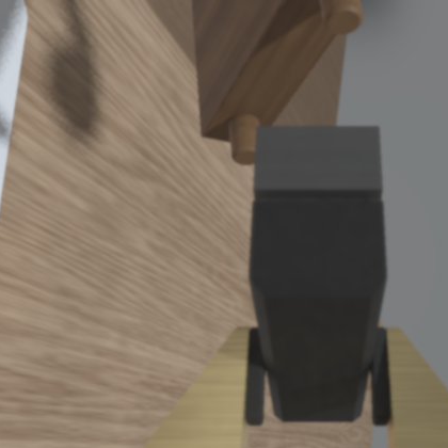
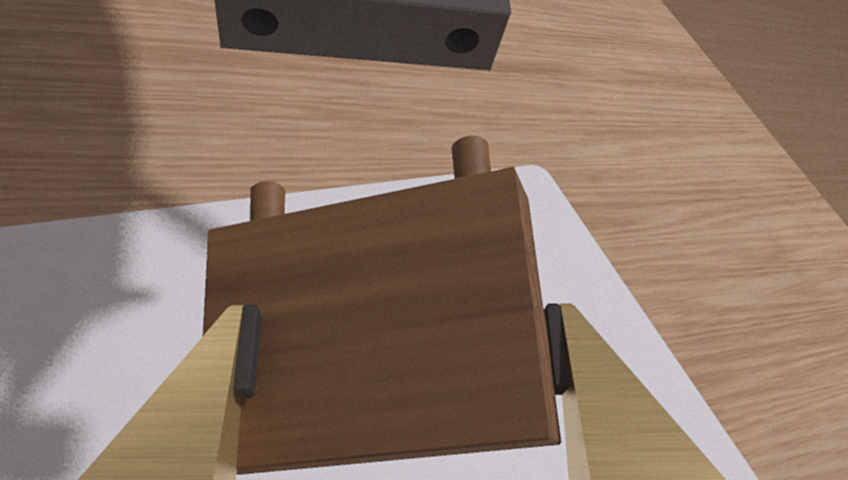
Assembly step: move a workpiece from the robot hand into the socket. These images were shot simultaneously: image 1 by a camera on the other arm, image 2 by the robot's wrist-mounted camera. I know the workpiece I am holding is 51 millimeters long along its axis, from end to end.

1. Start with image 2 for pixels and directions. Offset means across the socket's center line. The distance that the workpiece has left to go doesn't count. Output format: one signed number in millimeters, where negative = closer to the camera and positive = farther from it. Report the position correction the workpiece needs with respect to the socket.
-5
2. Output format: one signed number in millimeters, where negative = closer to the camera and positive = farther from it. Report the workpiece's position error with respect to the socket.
5
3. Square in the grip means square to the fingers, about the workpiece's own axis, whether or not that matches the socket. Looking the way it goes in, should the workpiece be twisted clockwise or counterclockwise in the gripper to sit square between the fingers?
It should be twisted clockwise in the gripper.
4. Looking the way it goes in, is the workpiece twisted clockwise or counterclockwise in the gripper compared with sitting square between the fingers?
It's twisted counterclockwise in the gripper.
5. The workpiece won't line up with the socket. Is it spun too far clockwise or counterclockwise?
It's spun 28° too far counterclockwise.
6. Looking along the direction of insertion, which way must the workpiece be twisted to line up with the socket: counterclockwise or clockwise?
clockwise
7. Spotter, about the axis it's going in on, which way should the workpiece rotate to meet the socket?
Clockwise
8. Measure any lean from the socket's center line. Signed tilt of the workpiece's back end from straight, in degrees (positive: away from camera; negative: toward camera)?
+8°
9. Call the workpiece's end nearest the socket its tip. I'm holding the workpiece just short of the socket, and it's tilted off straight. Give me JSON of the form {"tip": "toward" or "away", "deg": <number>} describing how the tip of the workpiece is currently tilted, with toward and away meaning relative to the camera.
{"tip": "toward", "deg": 8}
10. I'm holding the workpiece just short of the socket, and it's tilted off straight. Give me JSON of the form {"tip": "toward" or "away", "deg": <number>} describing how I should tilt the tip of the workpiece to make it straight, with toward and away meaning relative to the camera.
{"tip": "away", "deg": 8}
